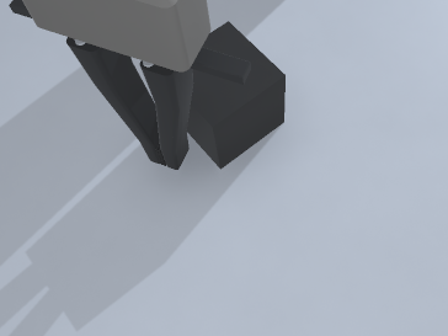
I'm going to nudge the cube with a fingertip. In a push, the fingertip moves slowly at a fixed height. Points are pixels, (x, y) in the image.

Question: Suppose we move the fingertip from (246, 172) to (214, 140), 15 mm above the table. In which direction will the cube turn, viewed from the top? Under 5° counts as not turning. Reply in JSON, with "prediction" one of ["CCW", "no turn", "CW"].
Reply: {"prediction": "CW"}
